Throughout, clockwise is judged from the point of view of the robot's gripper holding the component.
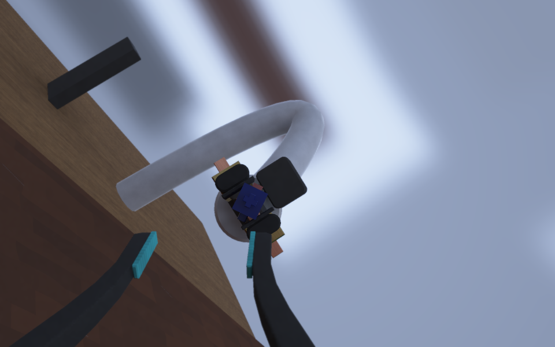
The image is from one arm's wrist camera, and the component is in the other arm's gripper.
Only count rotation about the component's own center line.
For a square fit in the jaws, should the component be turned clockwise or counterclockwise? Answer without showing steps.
Counterclockwise
